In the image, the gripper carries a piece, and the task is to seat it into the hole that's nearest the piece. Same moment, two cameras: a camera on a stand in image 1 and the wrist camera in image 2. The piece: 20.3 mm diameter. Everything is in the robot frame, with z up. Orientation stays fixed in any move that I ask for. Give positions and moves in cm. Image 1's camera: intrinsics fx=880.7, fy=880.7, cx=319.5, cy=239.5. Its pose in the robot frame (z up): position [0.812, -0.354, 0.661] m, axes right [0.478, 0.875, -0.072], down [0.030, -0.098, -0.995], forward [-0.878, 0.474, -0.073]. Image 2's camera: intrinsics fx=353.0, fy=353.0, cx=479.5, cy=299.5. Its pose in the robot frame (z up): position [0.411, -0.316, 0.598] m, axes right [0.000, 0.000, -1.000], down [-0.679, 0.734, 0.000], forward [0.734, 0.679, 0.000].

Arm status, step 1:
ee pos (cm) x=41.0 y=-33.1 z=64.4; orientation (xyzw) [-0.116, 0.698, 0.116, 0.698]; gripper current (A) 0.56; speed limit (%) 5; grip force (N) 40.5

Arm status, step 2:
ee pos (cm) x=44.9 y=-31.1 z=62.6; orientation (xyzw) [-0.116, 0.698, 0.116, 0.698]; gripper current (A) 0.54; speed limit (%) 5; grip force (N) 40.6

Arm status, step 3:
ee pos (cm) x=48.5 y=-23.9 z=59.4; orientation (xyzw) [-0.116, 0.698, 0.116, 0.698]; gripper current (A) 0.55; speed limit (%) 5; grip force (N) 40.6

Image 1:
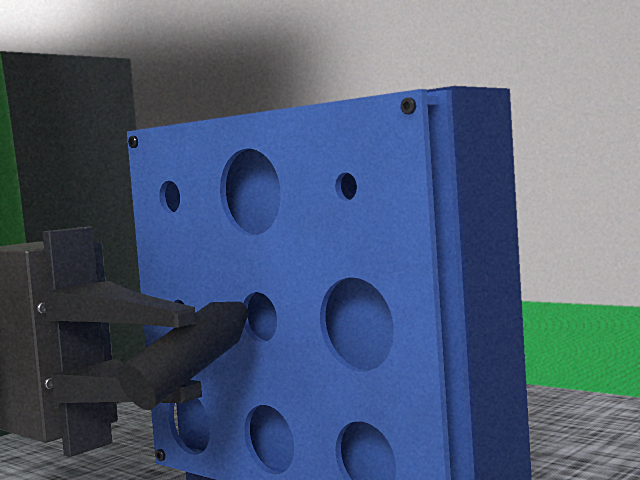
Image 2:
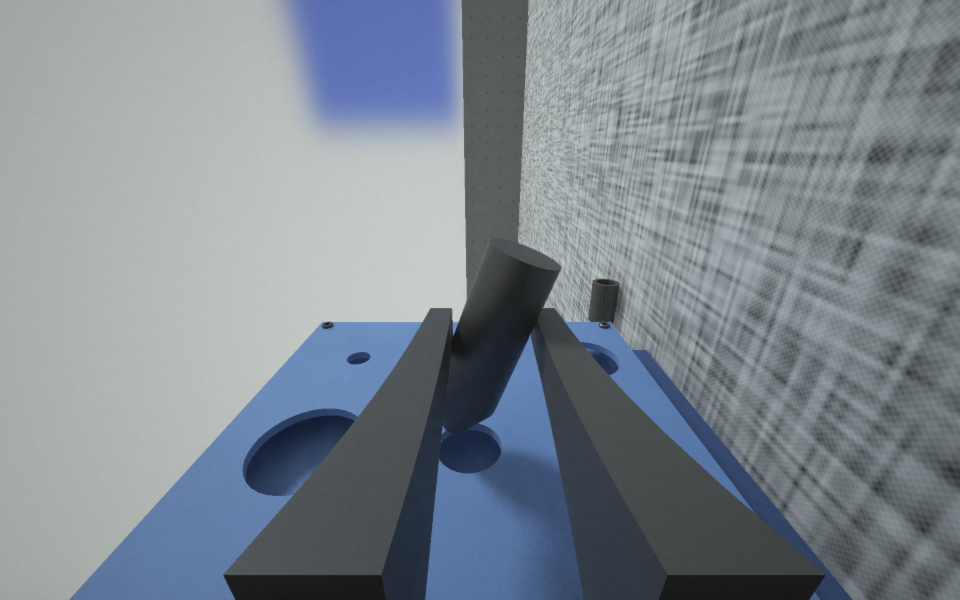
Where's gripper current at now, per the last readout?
0.55 A

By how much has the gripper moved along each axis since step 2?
x=3.6 y=7.2 z=-3.2

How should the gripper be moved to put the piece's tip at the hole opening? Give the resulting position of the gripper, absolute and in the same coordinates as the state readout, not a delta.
x=48.2 y=-23.0 z=58.9
